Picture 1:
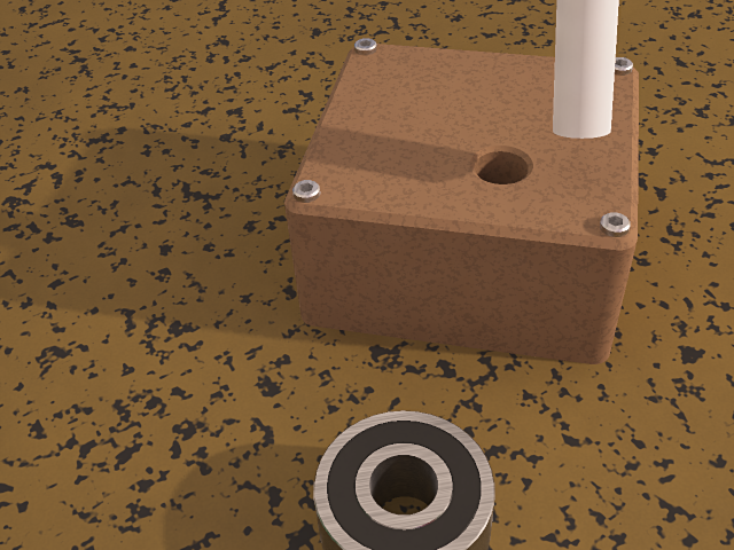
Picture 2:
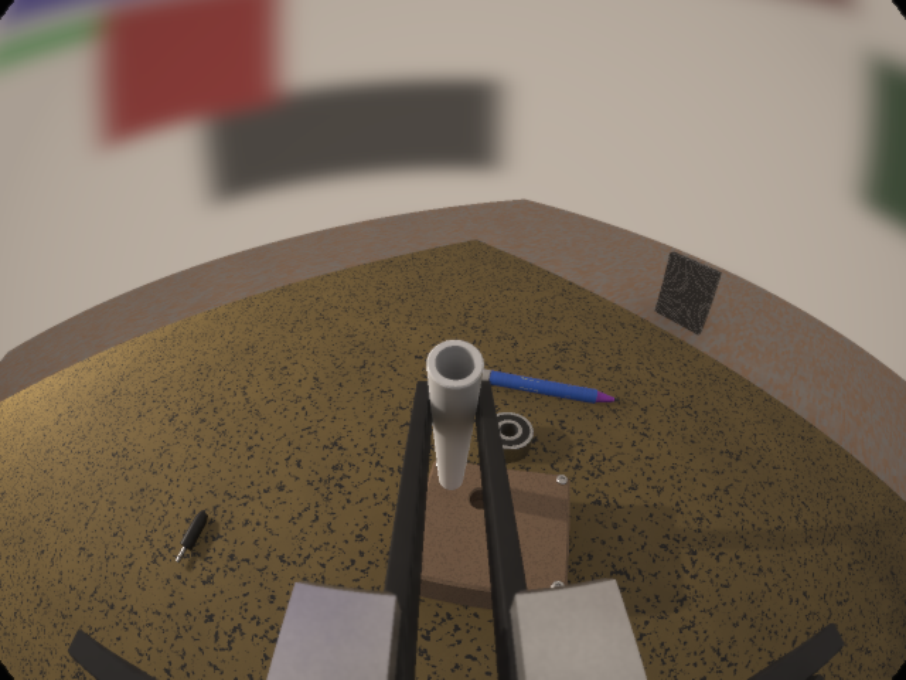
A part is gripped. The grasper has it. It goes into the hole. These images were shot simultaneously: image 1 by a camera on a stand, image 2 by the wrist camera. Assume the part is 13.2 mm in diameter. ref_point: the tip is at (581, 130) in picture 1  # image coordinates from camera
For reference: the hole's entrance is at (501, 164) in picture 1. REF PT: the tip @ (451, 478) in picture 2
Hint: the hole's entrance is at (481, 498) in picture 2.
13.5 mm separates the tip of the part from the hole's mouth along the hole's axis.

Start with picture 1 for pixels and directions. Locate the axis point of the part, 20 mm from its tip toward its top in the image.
(585, 43)
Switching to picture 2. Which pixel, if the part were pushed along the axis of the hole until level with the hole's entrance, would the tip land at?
(451, 491)
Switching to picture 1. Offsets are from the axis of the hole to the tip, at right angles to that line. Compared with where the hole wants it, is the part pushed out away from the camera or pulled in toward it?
Pulled in
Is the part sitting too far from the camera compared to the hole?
No
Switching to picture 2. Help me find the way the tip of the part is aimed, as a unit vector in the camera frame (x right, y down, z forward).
[-0.01, 0.58, 0.81]
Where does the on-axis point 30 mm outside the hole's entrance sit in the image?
(485, 468)
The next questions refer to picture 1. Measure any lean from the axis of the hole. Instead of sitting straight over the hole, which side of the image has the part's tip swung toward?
Right
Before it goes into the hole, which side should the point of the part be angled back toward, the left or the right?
It should be angled back toward the left.
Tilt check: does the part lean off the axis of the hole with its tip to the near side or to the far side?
near side
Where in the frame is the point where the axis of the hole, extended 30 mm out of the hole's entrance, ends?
(510, 58)
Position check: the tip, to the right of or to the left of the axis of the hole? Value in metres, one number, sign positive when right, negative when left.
+0.0179
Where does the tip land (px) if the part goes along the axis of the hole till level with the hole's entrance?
(574, 175)
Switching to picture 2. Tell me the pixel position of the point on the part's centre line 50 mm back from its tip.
(452, 451)
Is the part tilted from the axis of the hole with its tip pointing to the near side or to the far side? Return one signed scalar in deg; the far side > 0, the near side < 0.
+21
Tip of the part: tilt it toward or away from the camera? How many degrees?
Toward, 21°
